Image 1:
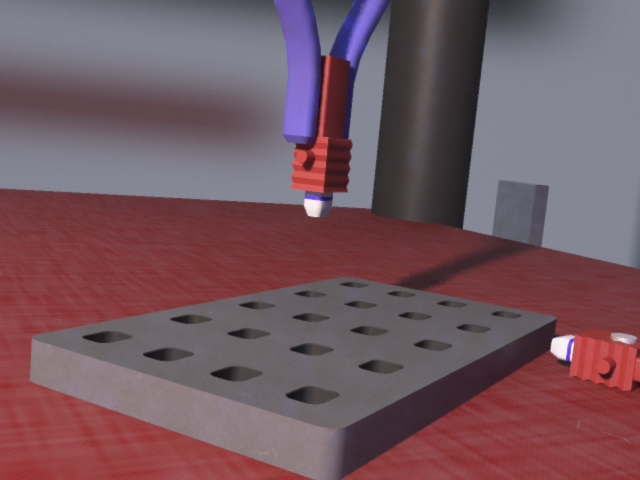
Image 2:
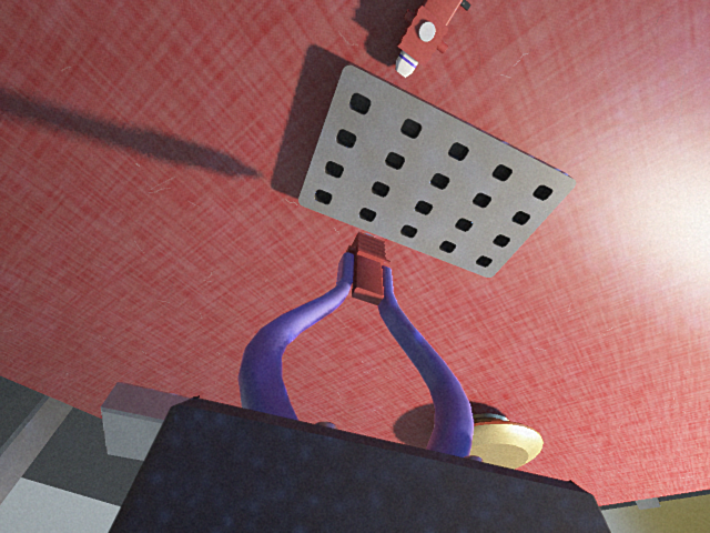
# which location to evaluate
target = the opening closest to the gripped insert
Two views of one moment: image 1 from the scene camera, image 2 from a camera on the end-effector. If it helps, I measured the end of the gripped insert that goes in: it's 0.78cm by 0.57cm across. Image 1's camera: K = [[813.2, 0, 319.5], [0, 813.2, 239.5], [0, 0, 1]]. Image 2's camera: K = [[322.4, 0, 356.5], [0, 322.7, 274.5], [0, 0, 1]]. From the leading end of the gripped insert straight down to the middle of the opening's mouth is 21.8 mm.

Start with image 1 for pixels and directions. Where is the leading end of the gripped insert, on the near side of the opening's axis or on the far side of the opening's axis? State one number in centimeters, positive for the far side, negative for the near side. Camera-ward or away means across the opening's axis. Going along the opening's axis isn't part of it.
0.02
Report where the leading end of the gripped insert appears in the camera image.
(317, 216)
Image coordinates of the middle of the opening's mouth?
(310, 294)
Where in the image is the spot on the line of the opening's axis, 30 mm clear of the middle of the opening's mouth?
(320, 186)
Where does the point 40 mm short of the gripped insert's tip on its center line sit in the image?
(331, 68)
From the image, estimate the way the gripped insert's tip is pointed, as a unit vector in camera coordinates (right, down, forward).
[-0.09, 0.99, 0.12]
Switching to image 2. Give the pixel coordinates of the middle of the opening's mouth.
(367, 214)
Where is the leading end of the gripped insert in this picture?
(367, 236)
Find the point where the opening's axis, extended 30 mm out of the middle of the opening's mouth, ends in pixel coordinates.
(367, 245)
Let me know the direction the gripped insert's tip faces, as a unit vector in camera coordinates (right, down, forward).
[0.02, -0.63, 0.78]
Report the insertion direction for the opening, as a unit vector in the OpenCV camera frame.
[0.02, -0.63, 0.78]
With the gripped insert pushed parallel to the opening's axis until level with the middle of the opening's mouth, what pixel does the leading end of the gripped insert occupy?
(367, 215)
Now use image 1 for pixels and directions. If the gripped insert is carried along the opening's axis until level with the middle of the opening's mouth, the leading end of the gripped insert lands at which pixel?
(309, 293)
